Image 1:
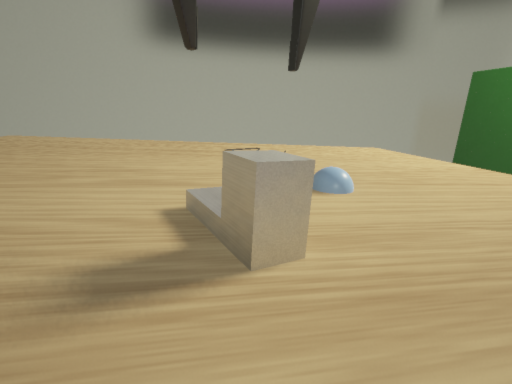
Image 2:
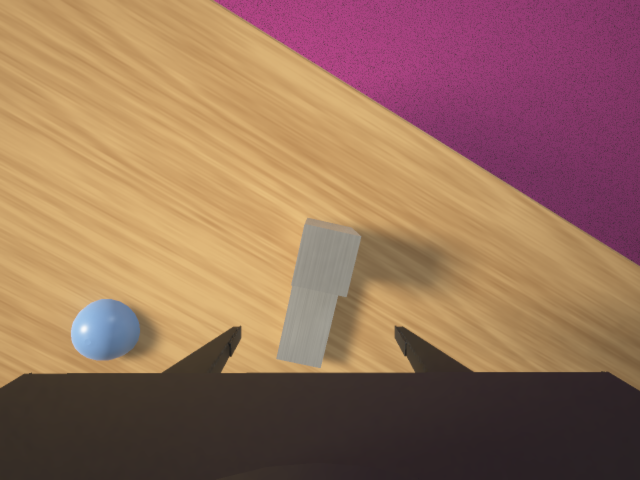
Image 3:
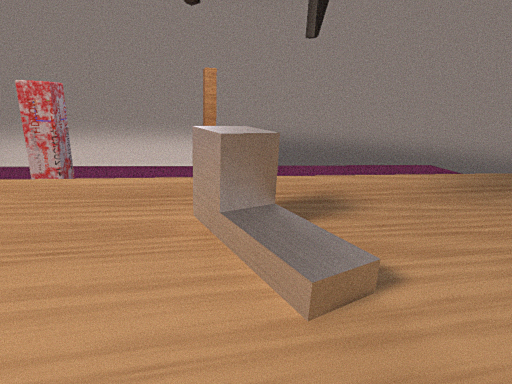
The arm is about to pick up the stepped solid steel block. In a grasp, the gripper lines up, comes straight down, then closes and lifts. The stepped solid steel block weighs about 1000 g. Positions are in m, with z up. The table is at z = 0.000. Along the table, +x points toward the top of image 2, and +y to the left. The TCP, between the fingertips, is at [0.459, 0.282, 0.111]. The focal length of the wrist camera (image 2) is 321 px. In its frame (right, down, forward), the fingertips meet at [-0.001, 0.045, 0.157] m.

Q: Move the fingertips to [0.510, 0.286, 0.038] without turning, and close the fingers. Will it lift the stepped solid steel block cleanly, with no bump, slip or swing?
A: No.

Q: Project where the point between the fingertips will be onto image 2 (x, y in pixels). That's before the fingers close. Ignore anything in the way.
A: [312, 217]

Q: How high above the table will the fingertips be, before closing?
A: 0.038 m
